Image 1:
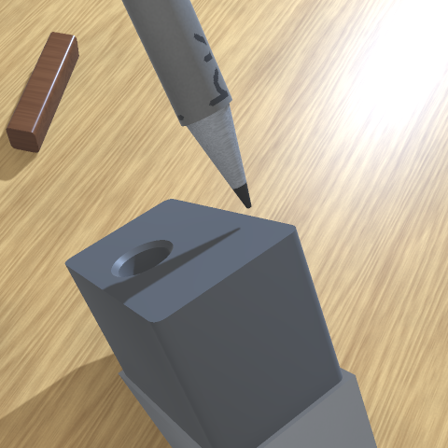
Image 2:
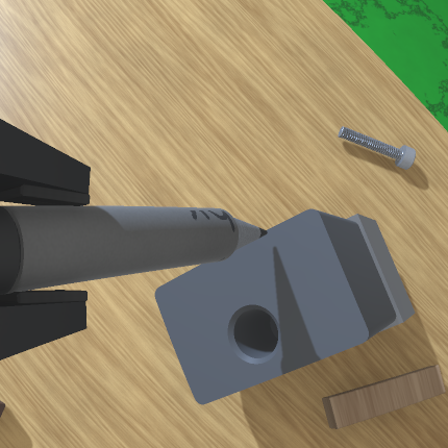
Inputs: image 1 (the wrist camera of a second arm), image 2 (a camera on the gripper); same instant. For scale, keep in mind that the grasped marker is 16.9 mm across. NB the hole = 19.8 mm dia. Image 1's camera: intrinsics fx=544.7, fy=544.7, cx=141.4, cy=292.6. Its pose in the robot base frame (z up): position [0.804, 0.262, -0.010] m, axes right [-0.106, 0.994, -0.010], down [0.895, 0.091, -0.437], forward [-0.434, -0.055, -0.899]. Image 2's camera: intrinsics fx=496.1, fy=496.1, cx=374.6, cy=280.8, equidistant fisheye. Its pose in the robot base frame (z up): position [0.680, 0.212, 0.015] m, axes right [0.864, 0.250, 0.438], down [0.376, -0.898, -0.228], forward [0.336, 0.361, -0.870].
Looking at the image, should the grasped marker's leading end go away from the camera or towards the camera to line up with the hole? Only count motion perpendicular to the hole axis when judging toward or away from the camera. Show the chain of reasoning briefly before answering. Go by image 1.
Image 1: leading end at [249, 207], hole at [141, 257]
Image 2: leading end at [265, 232], hole at [253, 334]
Let g be the gap along the axis, d the offset away from image 1's camera, and s the offset to the right in image 1
s ≈ 39.5 mm
In image 1 it looks -0.1 mm out along the axis: 0.92 g + 0.38 d - 0.04 s = -0.1
In image 2 it looks -15.5 mm out along the axis: 0.46 g + 0.84 d - 0.29 s = -15.5
Solving: g = 4.6 mm, d = -7.4 mm
So: Away

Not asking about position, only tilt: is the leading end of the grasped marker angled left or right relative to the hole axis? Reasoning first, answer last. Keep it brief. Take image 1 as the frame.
Leading end at [249, 207]
50 mm back along its center line: [182, 58]
If it were straight, that would be at [194, 53]
The difference has a component of 12.8 px left
At about 3.56 px/mm, that's 12.8 / 3.56 = 3.6 mm
Its rear end leans asin(3.6 / 50) = 4° that way, so its leading end points right
So: Right

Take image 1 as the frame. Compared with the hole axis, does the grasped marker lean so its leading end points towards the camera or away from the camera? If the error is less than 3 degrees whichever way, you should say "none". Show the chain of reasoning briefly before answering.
Leading end at [249, 207]
50 mm back along its center line: [182, 58]
If it were straight, that would be at [194, 53]
The difference has a component of 1.7 px away from the camera
At about 0.52 px/mm, that's 1.7 / 0.52 = 3.3 mm
Its rear end leans asin(3.3 / 50) = 4° that way, so its leading end points towards the camera
So: Towards

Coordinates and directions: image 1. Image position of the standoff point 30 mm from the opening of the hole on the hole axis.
[105, 180]

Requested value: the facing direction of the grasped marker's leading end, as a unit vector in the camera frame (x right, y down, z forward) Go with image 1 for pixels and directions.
[0.46, 0.81, 0.37]

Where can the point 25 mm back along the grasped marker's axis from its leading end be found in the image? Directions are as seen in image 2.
[229, 234]

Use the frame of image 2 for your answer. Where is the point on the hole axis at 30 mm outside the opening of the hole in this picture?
[215, 346]

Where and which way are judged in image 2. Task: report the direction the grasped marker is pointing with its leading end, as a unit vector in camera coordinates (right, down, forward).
[0.27, -0.11, 0.96]

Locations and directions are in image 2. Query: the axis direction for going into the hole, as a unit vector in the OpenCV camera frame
[0.21, -0.04, 0.98]

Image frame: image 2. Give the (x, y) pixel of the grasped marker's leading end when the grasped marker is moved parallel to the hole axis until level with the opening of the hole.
[270, 233]

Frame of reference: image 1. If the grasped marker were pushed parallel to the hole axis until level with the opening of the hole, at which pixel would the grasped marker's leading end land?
[253, 220]
